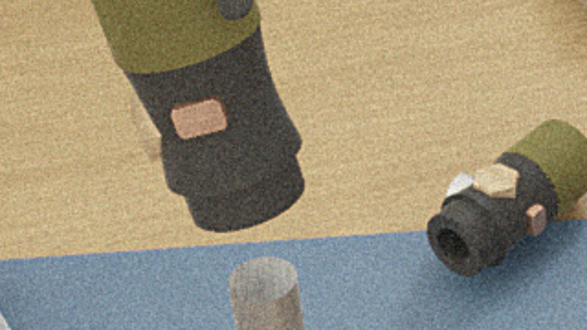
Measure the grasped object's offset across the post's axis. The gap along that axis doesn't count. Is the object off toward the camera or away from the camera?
away from the camera

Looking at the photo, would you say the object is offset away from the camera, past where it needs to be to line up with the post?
Yes

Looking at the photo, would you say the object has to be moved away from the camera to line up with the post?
No

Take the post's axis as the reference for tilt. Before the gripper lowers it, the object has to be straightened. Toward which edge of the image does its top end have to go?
Right

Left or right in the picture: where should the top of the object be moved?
Right

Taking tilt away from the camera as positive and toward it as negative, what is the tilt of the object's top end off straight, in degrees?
+12°

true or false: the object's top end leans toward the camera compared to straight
false

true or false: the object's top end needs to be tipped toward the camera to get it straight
true
